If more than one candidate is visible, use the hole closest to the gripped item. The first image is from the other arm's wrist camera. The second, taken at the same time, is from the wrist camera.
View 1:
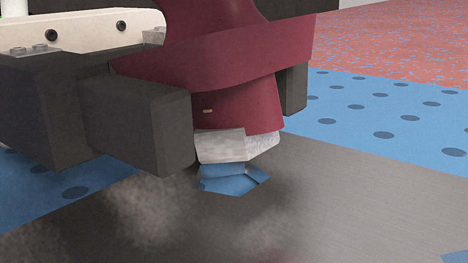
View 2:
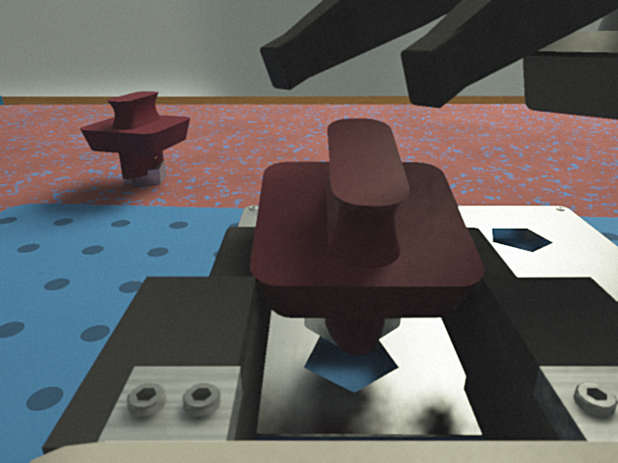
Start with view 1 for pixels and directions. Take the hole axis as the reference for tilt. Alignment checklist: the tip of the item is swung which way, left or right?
right
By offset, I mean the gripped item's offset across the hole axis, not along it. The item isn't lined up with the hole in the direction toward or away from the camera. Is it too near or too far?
Too near
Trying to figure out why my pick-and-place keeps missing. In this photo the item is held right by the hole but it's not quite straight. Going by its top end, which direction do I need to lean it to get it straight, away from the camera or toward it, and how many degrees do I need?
Toward the camera, 9°
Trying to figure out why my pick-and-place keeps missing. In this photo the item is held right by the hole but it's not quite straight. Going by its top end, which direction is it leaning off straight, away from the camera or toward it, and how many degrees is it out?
Away from the camera, 9°
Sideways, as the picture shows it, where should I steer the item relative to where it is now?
Further left
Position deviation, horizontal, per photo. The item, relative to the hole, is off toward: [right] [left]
Right
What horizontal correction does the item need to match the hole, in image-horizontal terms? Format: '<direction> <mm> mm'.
left 3.4 mm
